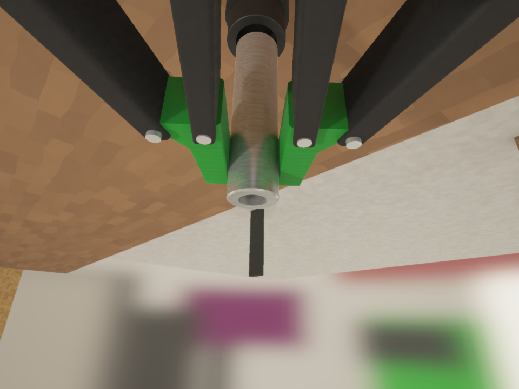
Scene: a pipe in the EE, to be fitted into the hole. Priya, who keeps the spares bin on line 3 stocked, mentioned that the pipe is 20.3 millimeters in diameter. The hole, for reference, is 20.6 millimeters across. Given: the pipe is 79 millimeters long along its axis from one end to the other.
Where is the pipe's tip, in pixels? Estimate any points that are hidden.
[256, 50]
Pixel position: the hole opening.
[256, 42]
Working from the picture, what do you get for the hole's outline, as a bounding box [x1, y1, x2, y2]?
[236, 23, 276, 59]
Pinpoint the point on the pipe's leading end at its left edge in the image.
[236, 49]
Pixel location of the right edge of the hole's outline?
[276, 43]
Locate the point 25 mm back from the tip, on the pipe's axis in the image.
[255, 90]
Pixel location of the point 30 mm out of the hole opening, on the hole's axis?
[255, 89]
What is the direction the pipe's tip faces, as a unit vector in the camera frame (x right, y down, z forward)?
[0.02, -0.92, 0.39]
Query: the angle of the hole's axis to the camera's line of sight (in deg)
40
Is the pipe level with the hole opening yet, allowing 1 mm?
No
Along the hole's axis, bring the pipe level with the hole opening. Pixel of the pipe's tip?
[257, 40]
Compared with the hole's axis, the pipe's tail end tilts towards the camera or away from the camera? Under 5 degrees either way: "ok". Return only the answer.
ok
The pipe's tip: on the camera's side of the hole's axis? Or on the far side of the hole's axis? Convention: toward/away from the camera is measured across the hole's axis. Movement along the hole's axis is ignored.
Camera's side
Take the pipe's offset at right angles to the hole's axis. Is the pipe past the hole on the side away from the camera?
No
